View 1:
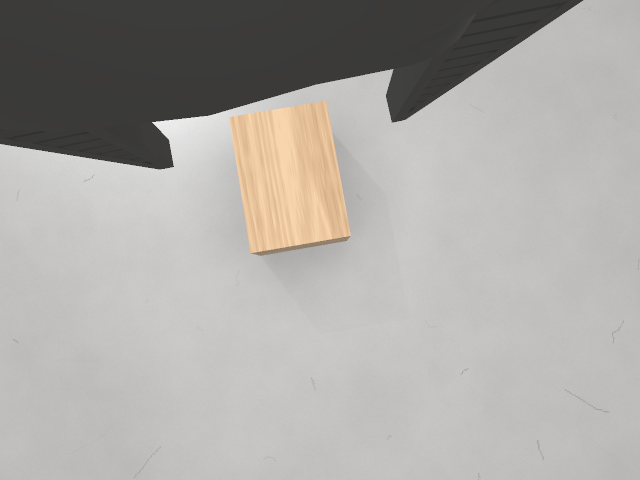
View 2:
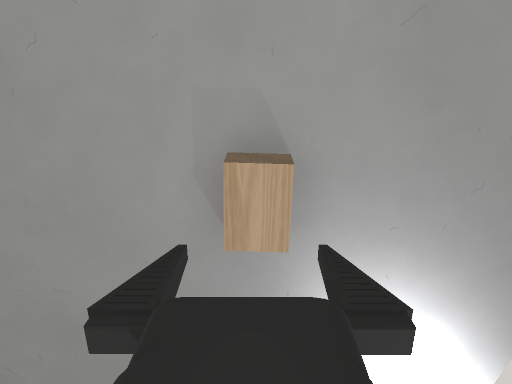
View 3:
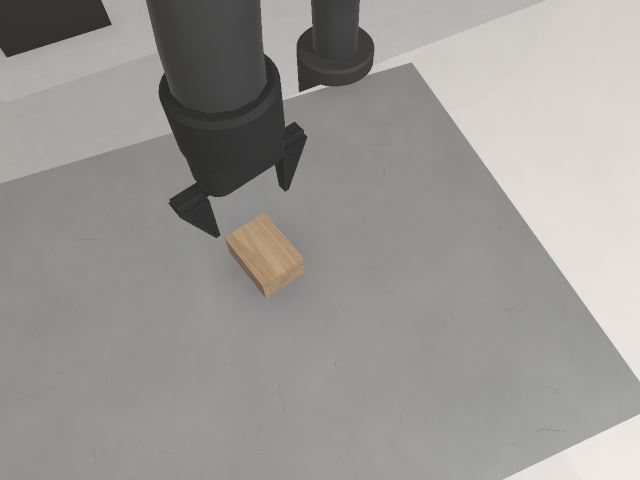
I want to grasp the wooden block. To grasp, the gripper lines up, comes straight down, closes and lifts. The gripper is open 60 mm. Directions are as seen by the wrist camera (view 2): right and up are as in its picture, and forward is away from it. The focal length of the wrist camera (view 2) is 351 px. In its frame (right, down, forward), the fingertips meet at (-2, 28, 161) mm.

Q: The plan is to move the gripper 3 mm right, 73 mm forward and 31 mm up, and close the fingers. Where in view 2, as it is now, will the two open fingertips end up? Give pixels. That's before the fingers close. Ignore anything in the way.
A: (213, 186) and (303, 186)

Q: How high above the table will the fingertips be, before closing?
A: 6 mm

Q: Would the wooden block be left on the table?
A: No
